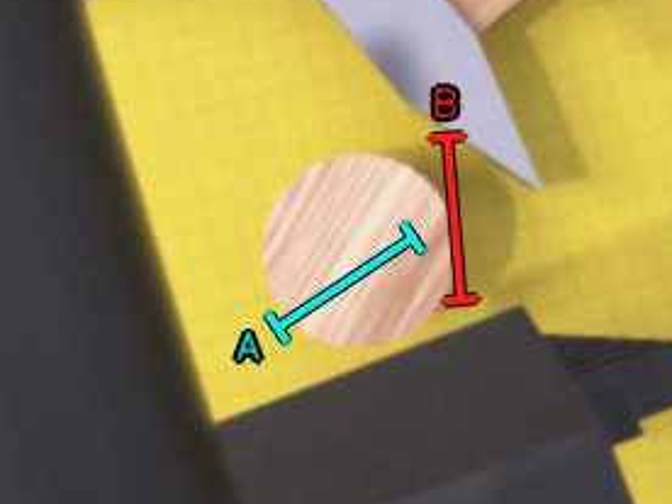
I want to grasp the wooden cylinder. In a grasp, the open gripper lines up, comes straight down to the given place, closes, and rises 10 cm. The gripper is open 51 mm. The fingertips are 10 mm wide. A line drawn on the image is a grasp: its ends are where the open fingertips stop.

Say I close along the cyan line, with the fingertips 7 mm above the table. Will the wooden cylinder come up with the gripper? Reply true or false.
false
